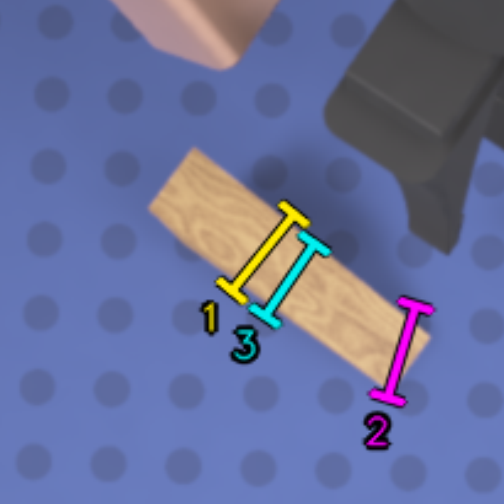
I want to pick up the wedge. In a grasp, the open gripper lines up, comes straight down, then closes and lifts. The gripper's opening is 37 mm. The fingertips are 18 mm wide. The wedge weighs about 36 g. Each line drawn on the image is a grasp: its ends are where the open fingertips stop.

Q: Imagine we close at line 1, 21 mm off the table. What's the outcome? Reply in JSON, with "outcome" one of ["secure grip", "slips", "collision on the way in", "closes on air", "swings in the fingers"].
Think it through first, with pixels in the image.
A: Open fingertips: [231, 290] and [294, 214]
Way in: clear.
The fingers overlap it by 10 mm from their tips.
Width at the pads: 27 mm
Once gripped, the pads press on it head-on.
Weight: about 36 g
Center of mass: [270, 260], 2 mm horizontally from the middle of where it's gripped
The pads can hold that.
Answer: {"outcome": "secure grip"}
